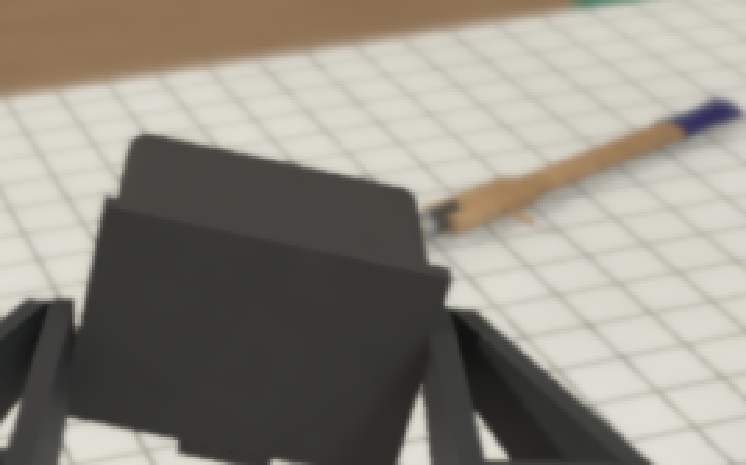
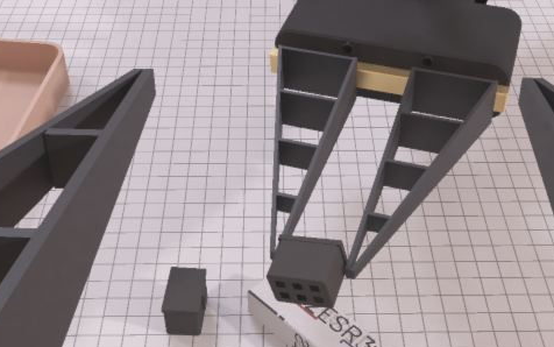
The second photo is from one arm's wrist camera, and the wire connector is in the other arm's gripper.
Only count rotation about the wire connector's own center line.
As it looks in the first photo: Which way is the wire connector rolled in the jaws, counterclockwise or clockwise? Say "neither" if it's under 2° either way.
Clockwise

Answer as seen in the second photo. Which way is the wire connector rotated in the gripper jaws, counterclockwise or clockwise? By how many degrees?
11.3° counterclockwise

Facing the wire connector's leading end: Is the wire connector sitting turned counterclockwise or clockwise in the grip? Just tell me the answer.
Counterclockwise

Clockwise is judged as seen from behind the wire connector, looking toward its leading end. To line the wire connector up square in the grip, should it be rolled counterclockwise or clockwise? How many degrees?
11.3° counterclockwise

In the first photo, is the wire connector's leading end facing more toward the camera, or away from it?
Away
